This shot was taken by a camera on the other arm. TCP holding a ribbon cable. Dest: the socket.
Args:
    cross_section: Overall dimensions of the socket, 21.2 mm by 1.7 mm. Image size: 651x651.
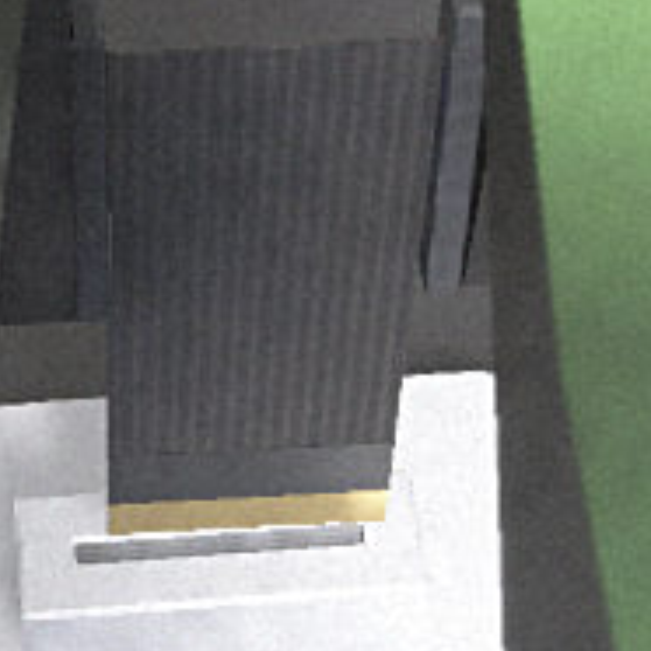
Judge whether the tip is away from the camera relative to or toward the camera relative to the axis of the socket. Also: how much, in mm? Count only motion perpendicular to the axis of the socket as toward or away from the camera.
0.8 mm toward

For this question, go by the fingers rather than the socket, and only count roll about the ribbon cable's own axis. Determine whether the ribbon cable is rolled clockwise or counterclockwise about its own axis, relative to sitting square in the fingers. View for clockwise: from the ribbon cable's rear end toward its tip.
clockwise

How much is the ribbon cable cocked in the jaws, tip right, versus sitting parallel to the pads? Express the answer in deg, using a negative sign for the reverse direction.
-1

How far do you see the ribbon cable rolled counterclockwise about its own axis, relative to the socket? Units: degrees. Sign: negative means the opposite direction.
-1

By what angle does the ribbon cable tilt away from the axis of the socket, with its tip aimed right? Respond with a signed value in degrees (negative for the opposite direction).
-1

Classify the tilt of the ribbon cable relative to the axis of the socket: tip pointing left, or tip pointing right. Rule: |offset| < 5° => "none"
none
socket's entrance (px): (219, 541)
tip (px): (246, 524)
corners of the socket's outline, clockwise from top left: (74, 541), (361, 520), (365, 540), (76, 562)
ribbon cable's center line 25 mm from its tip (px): (259, 319)
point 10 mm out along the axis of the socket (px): (221, 467)
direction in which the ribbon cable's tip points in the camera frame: [0.00, 0.67, 0.74]
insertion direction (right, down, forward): [0.01, 0.66, 0.75]
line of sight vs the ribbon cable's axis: 32°
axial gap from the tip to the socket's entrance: 3.7 mm
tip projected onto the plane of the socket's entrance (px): (245, 551)
